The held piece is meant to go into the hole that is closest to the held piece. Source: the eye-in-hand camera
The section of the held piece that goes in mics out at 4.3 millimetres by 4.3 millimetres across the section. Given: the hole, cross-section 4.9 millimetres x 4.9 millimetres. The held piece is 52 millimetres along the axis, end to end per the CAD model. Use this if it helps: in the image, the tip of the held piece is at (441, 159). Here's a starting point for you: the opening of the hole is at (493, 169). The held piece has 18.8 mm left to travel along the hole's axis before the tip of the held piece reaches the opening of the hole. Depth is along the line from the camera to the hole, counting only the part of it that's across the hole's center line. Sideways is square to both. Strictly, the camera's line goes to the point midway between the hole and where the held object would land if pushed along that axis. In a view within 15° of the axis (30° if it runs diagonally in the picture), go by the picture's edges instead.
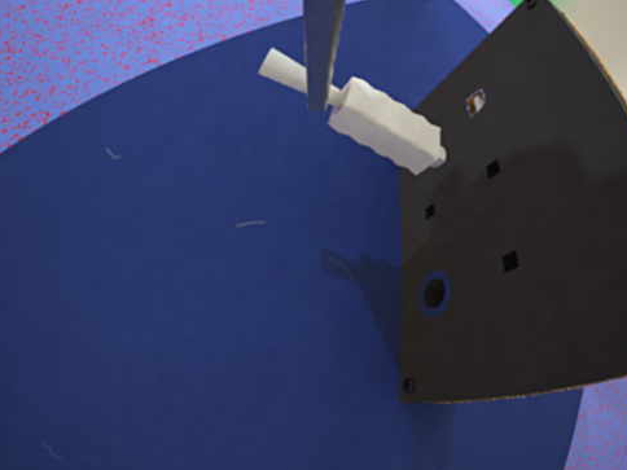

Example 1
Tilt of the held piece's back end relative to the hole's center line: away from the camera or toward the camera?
Away
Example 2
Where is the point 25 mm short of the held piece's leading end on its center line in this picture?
(364, 113)
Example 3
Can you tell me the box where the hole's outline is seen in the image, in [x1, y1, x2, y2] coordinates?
[486, 158, 500, 179]
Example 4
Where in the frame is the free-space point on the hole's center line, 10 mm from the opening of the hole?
(470, 156)
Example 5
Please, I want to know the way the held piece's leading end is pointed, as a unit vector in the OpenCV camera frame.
[0.86, 0.41, 0.28]
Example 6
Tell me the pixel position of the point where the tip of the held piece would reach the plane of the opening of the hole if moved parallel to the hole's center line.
(486, 182)
